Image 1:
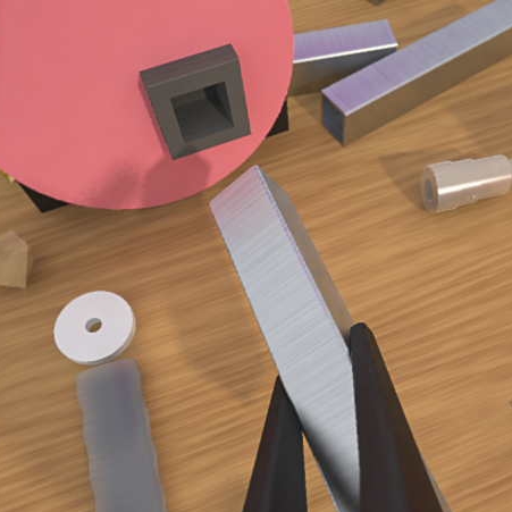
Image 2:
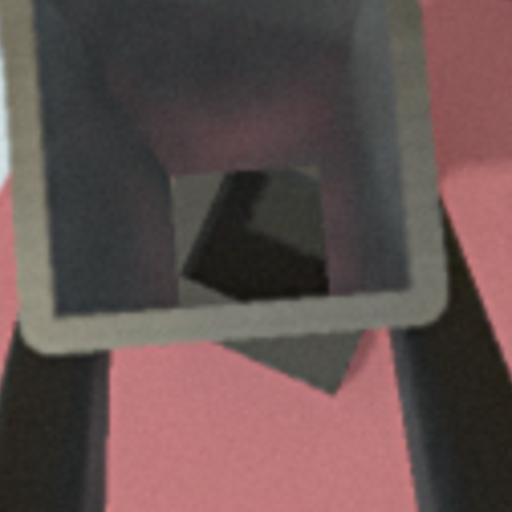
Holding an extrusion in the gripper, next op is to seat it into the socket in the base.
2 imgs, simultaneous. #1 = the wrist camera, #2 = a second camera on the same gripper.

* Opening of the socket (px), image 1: (203, 113)
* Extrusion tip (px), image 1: (249, 199)
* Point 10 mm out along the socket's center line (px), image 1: (212, 131)
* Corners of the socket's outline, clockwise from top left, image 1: (169, 98), (224, 80), (234, 127), (184, 143)
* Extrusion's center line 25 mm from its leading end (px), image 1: (276, 258)
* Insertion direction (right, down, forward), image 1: [-0.39, -0.83, 0.38]
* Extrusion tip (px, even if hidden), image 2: (250, 245)
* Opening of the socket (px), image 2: (274, 239)
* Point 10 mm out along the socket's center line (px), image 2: (274, 232)
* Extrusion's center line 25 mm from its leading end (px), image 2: (246, 232)
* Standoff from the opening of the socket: 49.3 mm
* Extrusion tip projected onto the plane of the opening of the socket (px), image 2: (255, 274)
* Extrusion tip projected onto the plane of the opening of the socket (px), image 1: (201, 100)
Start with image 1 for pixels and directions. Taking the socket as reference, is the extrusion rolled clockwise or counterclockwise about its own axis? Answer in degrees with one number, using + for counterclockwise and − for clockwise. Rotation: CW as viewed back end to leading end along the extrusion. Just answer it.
29
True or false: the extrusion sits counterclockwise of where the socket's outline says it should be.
True.
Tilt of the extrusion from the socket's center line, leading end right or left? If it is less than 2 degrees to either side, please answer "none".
none
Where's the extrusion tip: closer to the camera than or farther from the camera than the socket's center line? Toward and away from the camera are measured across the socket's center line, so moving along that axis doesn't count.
Closer
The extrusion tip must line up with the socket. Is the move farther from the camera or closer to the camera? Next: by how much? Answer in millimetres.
5.5 mm farther
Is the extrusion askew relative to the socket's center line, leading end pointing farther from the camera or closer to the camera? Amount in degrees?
2 degrees farther
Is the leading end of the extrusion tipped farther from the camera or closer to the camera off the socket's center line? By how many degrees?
2 degrees farther
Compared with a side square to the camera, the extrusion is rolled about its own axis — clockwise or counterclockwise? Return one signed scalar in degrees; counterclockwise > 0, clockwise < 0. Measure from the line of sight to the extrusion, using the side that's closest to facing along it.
19
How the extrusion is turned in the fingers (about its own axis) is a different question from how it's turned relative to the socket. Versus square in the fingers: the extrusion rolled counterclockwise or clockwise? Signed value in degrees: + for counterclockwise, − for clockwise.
0
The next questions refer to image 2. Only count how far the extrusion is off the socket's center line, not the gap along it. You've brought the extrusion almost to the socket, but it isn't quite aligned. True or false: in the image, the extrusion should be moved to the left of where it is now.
False
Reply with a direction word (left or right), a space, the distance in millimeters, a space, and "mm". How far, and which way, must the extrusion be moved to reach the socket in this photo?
right 2.7 mm
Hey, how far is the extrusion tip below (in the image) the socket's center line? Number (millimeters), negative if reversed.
5.0
